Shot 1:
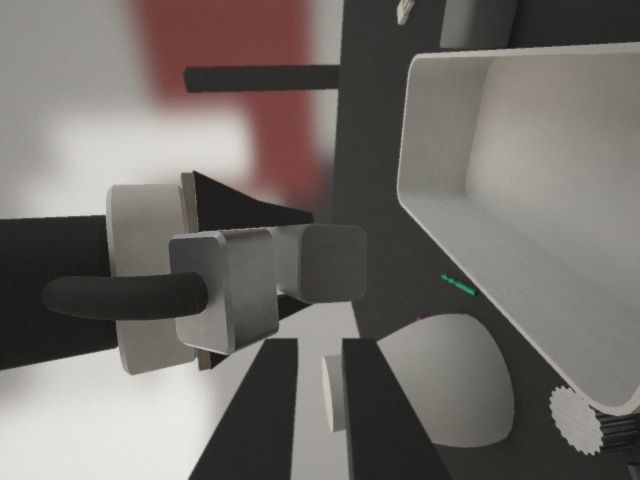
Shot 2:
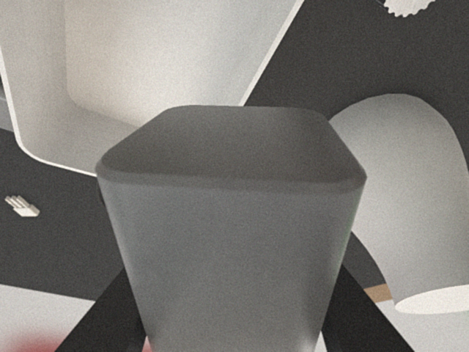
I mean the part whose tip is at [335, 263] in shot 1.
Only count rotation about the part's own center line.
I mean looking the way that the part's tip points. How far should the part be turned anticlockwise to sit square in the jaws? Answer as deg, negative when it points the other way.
-6

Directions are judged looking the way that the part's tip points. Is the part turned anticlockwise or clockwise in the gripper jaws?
anticlockwise

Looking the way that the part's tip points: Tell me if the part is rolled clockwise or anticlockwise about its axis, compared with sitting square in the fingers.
anticlockwise
